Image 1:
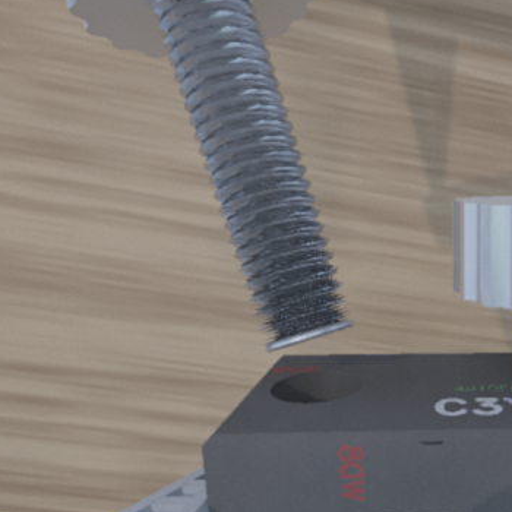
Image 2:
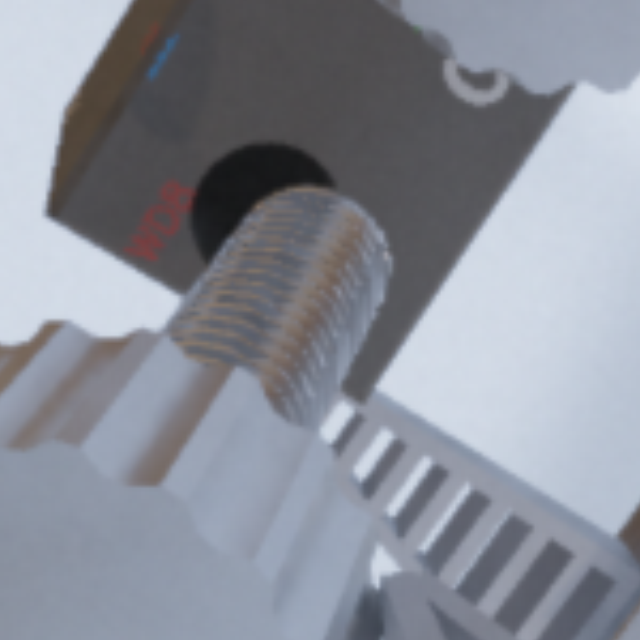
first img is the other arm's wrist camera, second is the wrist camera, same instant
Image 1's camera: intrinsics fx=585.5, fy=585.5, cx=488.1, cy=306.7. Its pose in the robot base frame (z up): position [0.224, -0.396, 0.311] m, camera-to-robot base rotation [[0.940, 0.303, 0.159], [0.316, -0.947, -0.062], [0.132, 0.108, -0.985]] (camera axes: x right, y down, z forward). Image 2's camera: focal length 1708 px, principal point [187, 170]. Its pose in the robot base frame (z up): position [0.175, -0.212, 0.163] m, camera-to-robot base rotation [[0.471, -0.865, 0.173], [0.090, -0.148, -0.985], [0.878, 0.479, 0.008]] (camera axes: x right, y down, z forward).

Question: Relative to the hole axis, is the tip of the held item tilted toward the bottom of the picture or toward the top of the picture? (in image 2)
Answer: up
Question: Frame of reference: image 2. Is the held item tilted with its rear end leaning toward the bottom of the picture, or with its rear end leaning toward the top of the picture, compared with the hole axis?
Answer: down
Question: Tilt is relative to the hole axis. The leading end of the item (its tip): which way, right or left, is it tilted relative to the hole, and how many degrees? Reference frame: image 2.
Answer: Right, 20°
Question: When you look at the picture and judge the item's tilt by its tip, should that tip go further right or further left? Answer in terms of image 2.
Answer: The tip should go further left.
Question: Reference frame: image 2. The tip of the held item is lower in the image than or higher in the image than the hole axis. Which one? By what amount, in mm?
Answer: 2 mm lower
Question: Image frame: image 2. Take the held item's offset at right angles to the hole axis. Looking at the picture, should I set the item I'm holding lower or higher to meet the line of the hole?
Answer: higher
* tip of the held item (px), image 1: [312, 339]
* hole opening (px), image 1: [317, 386]
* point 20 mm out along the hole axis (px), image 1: [312, 300]
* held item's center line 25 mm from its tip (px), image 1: [275, 226]
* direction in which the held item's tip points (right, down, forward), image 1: [0.30, 0.95, 0.03]
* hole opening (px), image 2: [266, 217]
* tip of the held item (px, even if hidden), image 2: [314, 257]
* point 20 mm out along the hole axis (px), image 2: [280, 254]
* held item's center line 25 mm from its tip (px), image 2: [263, 340]
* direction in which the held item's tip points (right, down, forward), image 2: [0.30, -0.32, 0.90]
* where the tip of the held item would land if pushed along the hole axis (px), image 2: [303, 233]
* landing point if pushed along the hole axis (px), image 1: [315, 394]
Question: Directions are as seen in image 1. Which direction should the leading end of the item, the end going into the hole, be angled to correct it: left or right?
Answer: left
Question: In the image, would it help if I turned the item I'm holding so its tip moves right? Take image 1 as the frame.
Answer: No
